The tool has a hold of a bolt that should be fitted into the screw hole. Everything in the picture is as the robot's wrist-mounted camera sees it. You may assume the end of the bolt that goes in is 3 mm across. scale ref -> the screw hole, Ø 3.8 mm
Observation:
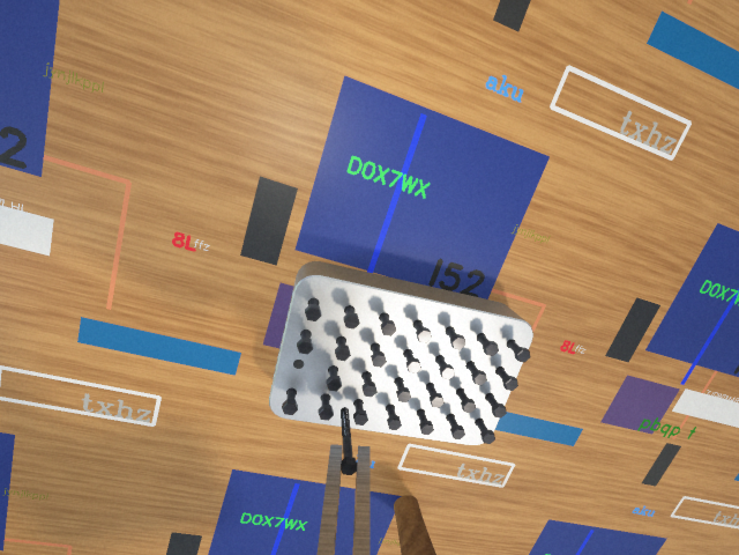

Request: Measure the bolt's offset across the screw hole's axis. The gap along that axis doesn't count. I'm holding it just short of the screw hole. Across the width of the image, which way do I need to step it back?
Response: To the left.
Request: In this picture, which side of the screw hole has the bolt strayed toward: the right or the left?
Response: It has strayed toward the right.
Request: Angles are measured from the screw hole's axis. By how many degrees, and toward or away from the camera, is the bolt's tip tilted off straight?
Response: 2 degrees, toward the camera.
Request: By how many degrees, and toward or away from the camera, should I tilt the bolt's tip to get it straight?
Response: 2 degrees, away from the camera.
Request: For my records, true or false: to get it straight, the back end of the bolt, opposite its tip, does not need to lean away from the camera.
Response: True
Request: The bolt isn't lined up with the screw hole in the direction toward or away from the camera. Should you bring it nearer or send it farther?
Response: Nearer
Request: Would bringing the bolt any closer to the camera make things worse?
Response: No
